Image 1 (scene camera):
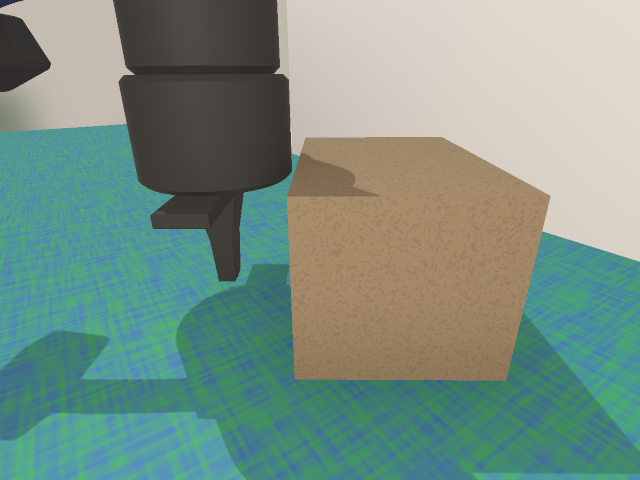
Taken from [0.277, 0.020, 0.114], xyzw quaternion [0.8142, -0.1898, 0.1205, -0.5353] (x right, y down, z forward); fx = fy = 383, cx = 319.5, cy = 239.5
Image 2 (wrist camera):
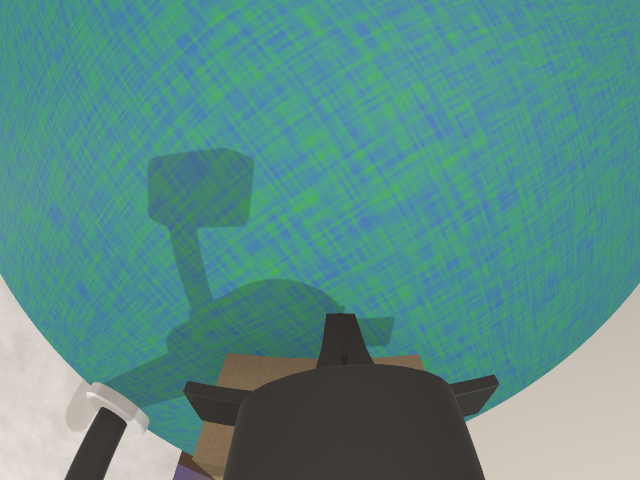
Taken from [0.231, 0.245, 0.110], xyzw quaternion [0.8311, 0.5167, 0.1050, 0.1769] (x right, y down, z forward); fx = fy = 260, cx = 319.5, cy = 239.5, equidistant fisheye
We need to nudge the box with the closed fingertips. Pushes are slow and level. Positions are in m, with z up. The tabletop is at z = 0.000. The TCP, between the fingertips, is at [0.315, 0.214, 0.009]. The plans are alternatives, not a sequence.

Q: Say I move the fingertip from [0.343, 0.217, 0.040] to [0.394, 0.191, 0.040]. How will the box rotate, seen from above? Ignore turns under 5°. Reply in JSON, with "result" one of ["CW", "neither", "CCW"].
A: {"result": "CW"}

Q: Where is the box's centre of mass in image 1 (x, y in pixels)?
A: [383, 232]

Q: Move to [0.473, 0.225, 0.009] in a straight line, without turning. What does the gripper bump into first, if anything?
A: The box

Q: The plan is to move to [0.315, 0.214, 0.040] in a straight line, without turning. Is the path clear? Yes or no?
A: Yes

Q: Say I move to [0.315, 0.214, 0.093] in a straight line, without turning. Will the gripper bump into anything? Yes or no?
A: No

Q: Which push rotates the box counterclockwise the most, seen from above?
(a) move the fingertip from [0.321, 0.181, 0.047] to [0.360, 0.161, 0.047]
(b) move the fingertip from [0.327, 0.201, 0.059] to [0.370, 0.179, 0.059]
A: (a)

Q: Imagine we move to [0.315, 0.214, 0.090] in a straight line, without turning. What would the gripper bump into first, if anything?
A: Nothing

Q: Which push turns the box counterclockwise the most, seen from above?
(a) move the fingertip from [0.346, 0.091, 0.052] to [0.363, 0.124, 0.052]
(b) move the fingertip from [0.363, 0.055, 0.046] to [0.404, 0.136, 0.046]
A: (b)
